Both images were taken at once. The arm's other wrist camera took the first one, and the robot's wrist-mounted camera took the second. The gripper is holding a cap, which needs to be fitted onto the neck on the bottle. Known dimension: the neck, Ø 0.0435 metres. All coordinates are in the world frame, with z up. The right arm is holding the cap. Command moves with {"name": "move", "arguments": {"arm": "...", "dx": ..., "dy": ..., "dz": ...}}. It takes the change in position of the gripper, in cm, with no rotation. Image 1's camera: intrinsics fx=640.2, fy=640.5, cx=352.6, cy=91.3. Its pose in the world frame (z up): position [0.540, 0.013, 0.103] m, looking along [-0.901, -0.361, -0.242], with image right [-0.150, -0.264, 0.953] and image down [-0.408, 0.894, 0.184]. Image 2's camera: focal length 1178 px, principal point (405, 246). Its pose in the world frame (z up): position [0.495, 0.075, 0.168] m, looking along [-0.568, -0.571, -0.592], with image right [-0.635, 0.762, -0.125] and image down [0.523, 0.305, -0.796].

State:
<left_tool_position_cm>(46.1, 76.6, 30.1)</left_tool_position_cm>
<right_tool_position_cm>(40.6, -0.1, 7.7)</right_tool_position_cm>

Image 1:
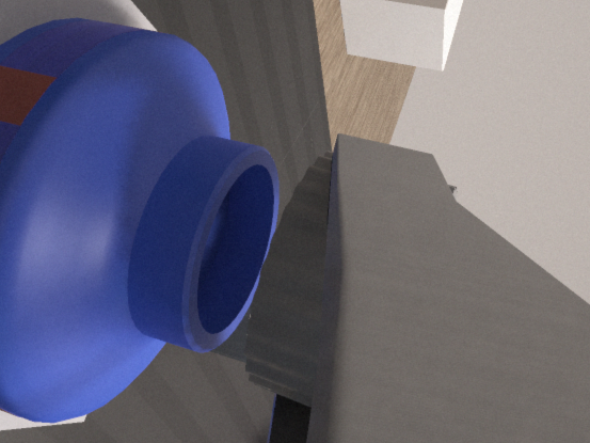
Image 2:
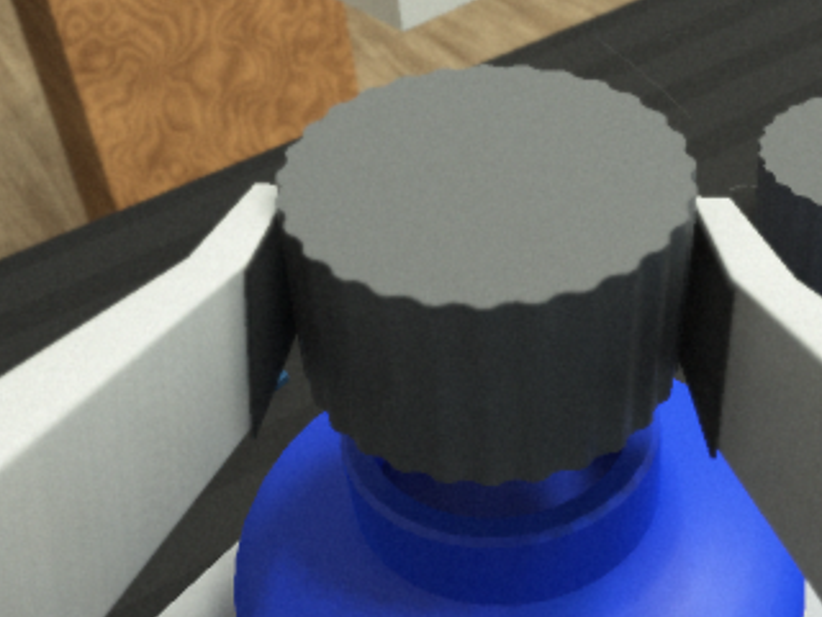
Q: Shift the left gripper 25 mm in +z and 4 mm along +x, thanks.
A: {"name": "move", "arguments": {"arm": "left", "dx": 0.4, "dy": 0.0, "dz": 2.5}}
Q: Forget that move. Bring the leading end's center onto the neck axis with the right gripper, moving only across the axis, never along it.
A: {"name": "move", "arguments": {"arm": "right", "dx": 0.0, "dy": 0.0, "dz": 0.0}}
